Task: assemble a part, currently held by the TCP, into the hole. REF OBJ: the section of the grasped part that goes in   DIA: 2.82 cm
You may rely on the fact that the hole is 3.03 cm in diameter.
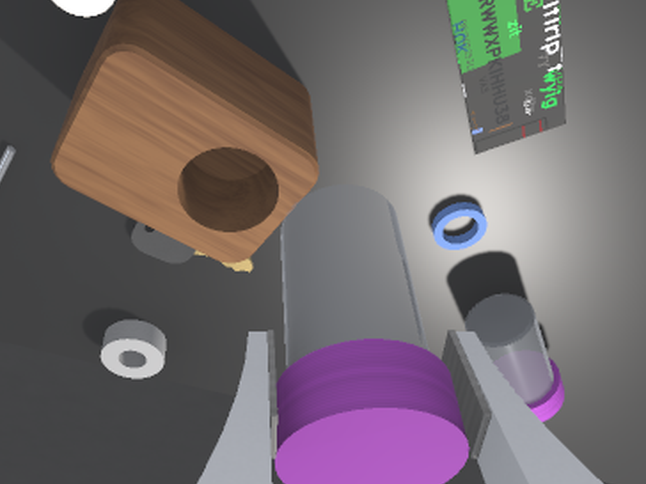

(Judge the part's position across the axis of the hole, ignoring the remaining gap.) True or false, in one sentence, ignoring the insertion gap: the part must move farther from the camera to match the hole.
True, it must move farther from the camera.
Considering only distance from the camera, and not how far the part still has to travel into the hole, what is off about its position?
It is too close to the camera
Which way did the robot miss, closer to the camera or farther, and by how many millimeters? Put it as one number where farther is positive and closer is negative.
-13.5 mm
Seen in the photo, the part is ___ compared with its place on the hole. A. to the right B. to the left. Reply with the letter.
A
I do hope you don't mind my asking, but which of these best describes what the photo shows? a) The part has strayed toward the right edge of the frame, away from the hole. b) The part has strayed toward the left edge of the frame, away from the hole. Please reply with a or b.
a
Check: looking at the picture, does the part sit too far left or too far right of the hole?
Too far right
